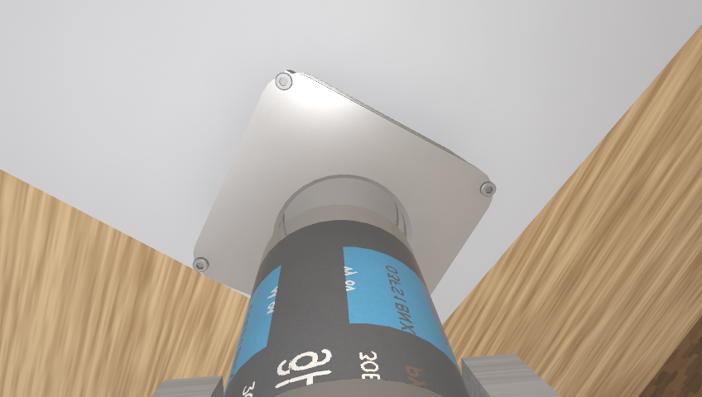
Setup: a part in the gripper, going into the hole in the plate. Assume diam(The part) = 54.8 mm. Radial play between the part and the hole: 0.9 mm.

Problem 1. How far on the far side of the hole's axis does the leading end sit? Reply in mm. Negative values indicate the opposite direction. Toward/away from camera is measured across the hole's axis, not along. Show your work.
Leading end at (338, 270), hole at (343, 241)
Gap along the axis ≈ 29.2 mm
Pushed straight in, it lands at (336, 237)
Its miss has a component of 5.1 px toward the camera
Scale that way ≈ 2.1 px/mm
Offset = 5.1 / 2.1 = 2.4 mm
=> -2.4

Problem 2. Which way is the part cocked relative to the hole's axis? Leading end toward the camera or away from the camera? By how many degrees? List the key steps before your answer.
If it were straight, the part would be seen about 29° from end-on
It's seen about 35° from end-on
Its rear end leans 35 - 29 = 6° away from the camera, so its leading end points toward the camera
=> Toward, 6 deg

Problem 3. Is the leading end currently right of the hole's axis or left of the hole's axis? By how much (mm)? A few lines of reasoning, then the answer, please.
Leading end at (338, 270), hole at (343, 241)
Gap along the axis ≈ 29.2 mm
Pushed straight in, it lands at (336, 237)
Its miss has a component of 6.7 px left
Scale that way ≈ 2.31 px/mm
Offset = 6.7 / 2.31 = 2.9 mm
=> Left, 2.9 mm

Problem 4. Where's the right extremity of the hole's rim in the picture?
(407, 236)

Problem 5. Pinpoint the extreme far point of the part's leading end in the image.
(342, 325)

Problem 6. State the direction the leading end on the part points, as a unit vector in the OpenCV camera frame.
[-0.06, -0.41, 0.91]

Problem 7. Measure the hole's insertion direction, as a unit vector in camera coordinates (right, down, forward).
[-0.06, -0.32, 0.95]

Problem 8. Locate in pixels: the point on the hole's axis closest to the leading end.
(346, 276)

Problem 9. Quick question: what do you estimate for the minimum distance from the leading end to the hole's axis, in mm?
3.8 mm
